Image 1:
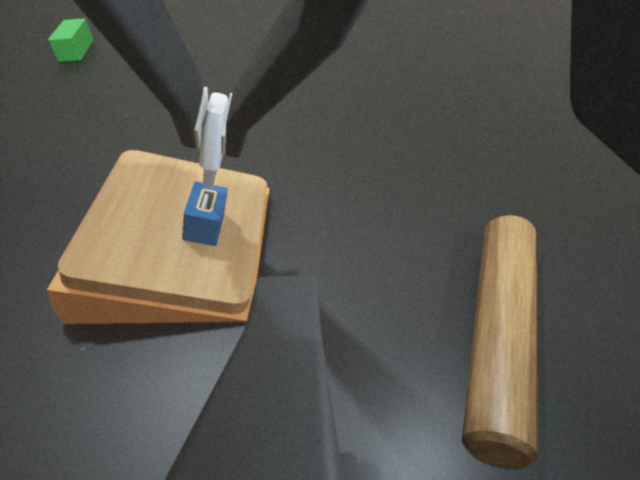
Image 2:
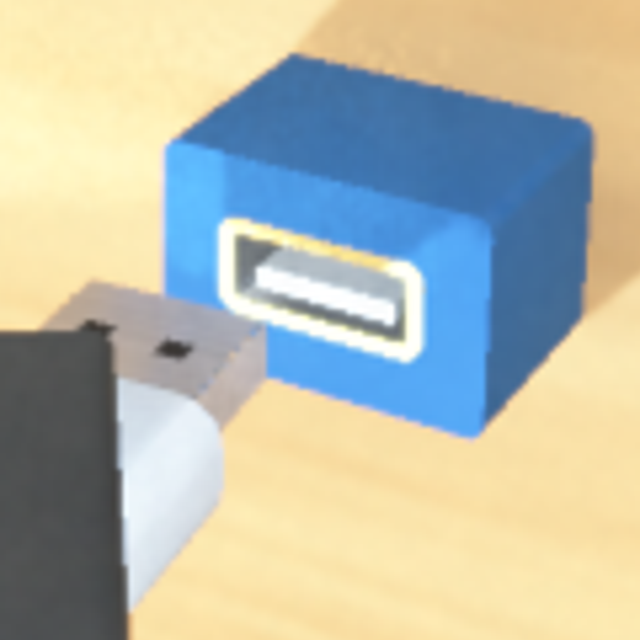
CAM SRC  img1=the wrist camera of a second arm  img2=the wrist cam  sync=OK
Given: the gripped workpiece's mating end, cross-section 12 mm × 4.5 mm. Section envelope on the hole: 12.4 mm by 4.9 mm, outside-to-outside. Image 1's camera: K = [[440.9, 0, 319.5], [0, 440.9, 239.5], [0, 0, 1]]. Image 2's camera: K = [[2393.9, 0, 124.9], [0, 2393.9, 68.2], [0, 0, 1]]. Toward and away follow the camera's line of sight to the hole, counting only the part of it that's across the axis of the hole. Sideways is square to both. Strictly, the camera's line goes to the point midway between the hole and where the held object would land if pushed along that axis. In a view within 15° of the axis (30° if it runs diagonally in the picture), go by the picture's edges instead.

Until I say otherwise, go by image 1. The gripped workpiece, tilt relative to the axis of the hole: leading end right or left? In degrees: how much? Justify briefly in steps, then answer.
Leading end at [210, 177]
30 mm back along its center line: [215, 120]
If it were straight, that would be at [217, 116]
The difference has a component of 1.1 px left
At about 2.69 px/mm, that's 1.1 / 2.69 = 0.4 mm
Its tail end leans asin(0.4 / 30) = 1° that way, so its leading end points right
Final answer: Right, 1°
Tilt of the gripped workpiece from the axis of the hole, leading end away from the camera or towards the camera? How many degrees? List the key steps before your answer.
Leading end at [210, 177]
30 mm back along its center line: [215, 120]
If it were straight, that would be at [217, 116]
The difference has a component of 3.5 px towards the camera
At about 1.36 px/mm, that's 3.5 / 1.36 = 2.6 mm
Its tail end leans asin(2.6 / 30) = 5° that way, so its leading end points away from the camera
Final answer: Away, 5°
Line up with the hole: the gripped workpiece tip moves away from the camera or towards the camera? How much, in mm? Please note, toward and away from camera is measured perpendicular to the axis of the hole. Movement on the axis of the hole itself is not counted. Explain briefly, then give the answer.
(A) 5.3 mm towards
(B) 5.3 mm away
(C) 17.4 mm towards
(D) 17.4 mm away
Image 1: leading end at [210, 177], hole at [206, 200]
Image 2: leading end at [177, 328], hole at [319, 287]
Let g be the gap along the axis, d the offset away from image 1's camera, and s the offset to the right in image 1
s ≈ 0.3 mm
In image 1 it looks 9.8 mm out along the axis: 0.76 g + 0.65 d = 9.8
In image 2 it looks -3.9 mm across the axis (down is positive): -0.7 d - 0.72 s = -3.9
Solving: g = 8.4 mm, d = 5.3 mm
Final answer: A
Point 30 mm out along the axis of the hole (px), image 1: [213, 142]
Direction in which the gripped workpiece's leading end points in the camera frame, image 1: [-0.25, 0.63, 0.73]
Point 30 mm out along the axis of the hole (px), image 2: [52, 527]
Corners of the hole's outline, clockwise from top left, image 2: [233, 229], [409, 277], [407, 347], [233, 297]
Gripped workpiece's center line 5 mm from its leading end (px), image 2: [140, 367]
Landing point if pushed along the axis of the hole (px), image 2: [245, 271]
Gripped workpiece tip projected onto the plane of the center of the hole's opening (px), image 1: [208, 192]
